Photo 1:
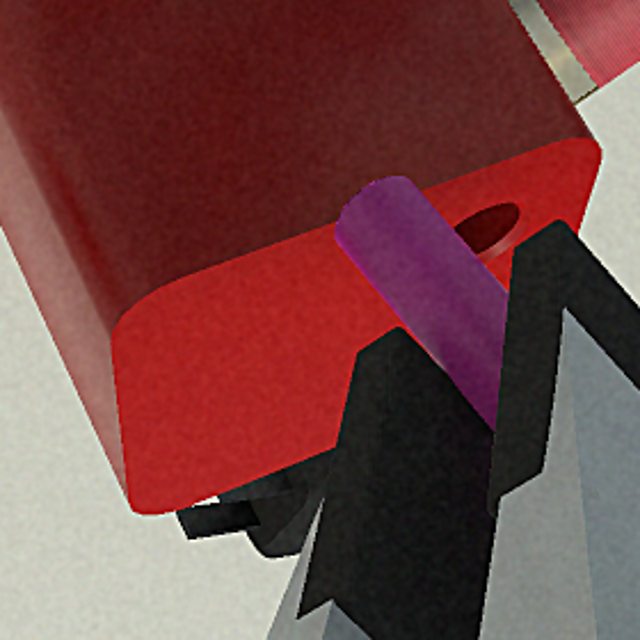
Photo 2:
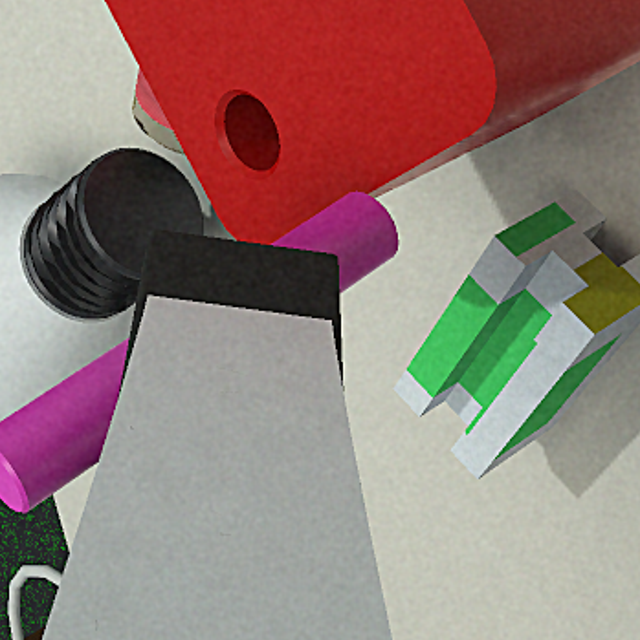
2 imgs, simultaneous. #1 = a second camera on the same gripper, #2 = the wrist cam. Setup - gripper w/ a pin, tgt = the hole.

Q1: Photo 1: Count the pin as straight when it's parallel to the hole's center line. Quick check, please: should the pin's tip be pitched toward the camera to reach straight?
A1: Yes

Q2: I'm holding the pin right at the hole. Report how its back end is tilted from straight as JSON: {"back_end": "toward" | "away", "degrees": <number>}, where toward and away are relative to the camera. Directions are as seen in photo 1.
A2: {"back_end": "toward", "degrees": 3}

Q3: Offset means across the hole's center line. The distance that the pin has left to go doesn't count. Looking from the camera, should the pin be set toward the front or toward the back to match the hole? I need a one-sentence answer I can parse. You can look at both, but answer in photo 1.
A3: It should be set toward the back.

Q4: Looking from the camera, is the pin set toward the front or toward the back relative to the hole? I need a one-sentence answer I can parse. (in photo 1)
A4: It is set toward the front.

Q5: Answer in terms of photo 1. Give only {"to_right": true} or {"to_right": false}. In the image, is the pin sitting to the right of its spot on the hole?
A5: {"to_right": false}

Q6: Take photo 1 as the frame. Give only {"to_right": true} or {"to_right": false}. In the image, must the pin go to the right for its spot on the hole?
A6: {"to_right": true}

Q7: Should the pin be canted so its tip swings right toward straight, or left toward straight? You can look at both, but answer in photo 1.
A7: Right

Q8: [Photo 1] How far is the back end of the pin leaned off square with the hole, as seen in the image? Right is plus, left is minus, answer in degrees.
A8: 10°

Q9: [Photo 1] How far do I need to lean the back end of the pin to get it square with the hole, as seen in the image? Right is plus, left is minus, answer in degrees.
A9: -10°
